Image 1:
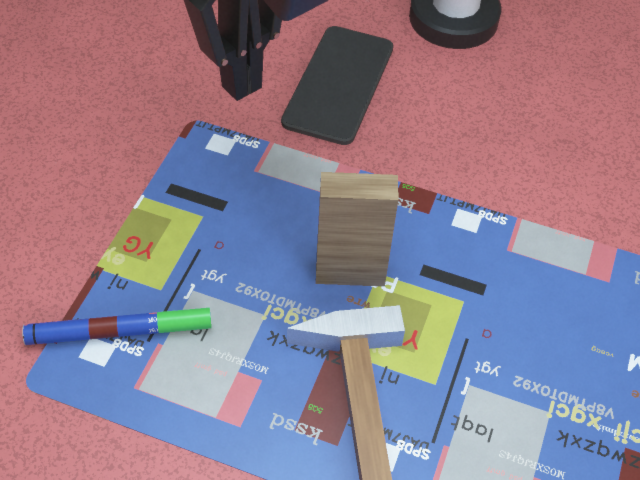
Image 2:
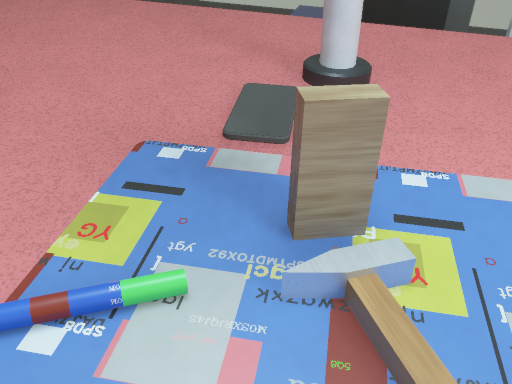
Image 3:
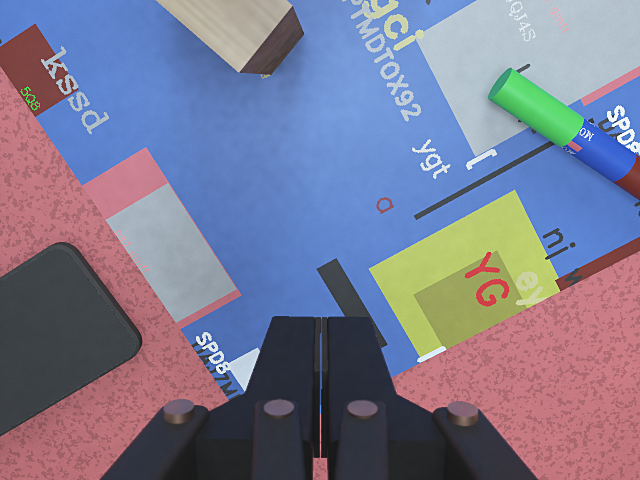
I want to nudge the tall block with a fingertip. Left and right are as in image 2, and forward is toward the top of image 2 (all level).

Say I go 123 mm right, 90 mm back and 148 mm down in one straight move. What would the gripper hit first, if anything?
The tall block
